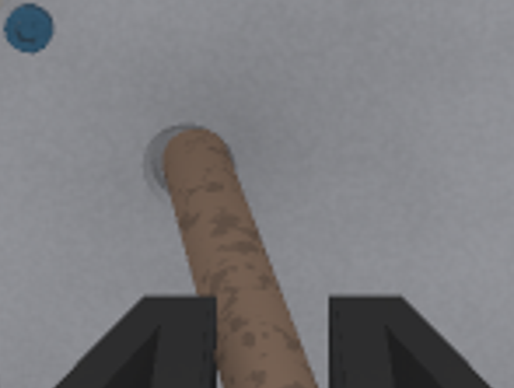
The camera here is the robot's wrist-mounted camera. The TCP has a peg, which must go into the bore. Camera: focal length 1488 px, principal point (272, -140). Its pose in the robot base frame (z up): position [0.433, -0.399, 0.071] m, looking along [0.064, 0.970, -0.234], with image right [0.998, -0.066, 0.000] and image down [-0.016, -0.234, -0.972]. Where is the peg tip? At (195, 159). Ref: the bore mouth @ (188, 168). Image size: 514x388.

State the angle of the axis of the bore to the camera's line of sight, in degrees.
26 deg
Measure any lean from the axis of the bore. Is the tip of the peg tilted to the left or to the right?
The tip is tilted to the left.
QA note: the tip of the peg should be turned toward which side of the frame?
Right
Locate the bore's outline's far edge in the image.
(178, 202)
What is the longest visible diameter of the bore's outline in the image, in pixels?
79 px
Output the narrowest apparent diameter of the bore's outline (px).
72 px
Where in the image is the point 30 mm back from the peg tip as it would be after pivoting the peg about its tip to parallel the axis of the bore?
(144, 320)
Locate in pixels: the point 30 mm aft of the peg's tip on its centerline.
(245, 315)
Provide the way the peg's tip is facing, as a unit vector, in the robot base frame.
[-0.12, 0.99, -0.01]
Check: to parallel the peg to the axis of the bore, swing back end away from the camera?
Yes
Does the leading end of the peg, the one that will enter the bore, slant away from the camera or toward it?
away
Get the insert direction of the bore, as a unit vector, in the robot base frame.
[0.15, 0.99, 0.00]
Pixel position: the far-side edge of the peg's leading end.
(186, 190)
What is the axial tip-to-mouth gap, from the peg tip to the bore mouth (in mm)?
1.0 mm
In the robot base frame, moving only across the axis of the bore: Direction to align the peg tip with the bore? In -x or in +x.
-x
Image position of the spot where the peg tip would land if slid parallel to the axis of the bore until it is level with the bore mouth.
(196, 155)
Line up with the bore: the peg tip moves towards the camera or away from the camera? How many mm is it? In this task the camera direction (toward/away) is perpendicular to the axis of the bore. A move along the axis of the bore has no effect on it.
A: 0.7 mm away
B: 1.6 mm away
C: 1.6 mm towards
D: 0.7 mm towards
B
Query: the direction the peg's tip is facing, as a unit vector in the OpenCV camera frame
[-0.19, -0.22, 0.96]
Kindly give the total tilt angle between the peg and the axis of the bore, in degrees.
16 deg
